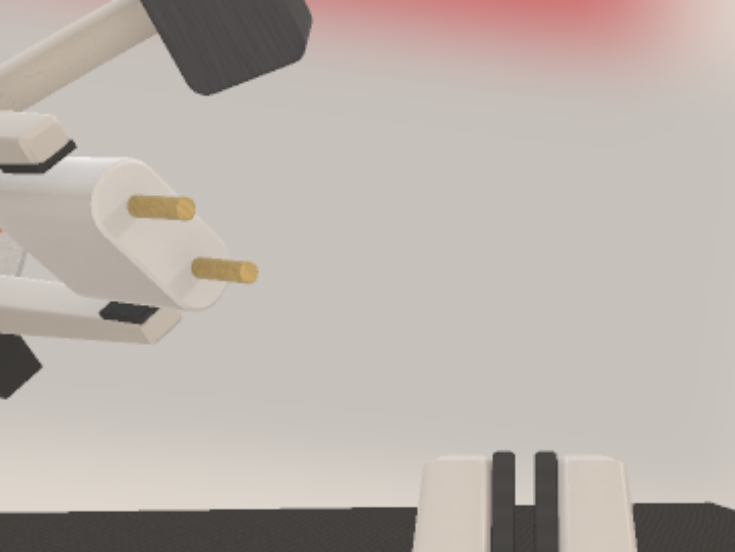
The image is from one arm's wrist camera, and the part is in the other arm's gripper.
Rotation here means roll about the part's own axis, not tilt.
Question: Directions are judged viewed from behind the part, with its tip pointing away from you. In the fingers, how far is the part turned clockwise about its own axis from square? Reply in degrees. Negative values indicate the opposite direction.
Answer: 15

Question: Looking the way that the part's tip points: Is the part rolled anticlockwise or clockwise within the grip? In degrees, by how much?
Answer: Clockwise, 15°
